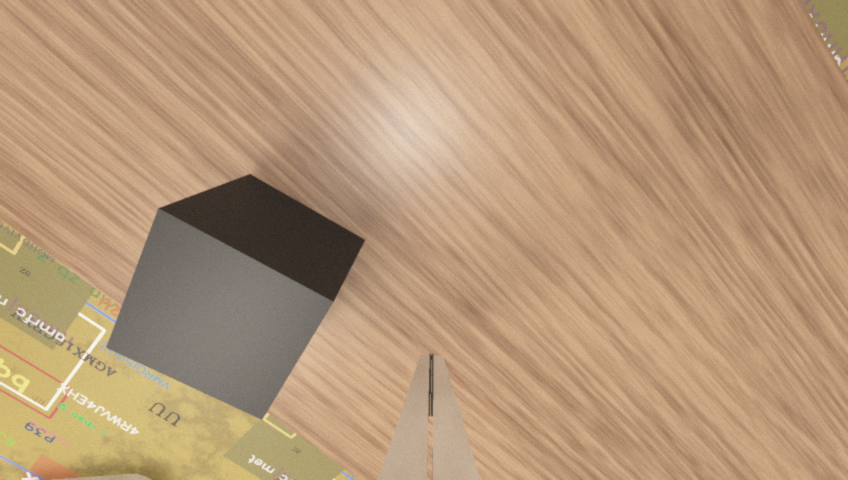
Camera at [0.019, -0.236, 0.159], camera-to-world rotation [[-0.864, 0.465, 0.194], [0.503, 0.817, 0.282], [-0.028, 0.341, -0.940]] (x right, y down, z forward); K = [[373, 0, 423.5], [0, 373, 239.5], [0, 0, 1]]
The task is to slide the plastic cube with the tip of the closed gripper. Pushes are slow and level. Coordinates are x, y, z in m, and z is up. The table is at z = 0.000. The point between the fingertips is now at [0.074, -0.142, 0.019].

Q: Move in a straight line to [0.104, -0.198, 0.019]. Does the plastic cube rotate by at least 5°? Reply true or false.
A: false

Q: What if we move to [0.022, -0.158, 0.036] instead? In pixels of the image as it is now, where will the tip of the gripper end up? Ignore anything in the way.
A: [531, 304]

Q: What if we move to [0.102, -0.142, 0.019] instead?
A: [378, 386]
